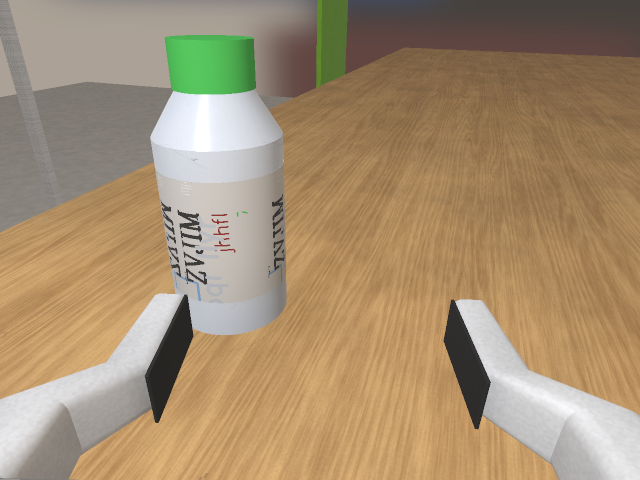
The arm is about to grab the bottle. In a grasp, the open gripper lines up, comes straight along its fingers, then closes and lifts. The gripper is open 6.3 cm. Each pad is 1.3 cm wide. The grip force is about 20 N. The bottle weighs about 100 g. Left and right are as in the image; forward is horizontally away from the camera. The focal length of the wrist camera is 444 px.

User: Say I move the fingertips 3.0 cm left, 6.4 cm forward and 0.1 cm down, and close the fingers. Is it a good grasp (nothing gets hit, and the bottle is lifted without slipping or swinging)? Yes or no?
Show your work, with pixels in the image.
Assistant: Open fingertips: [153, 212] and [322, 215]
Their height above the table: 4.3 cm
Way in: clear.
The fingers overlap it by 1.7 cm from their tips.
Width at the pads: 4.3 cm
Once gripped, the pads press on it about 20° from head-on.
Weight: about 100 g
Center of mass: [224, 204]
The pads can hold that.
Answer: Yes

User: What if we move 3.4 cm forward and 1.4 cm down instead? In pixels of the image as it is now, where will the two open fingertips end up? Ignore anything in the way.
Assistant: [222, 286] and [414, 290]

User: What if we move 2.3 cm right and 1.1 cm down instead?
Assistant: [283, 350] and [528, 355]
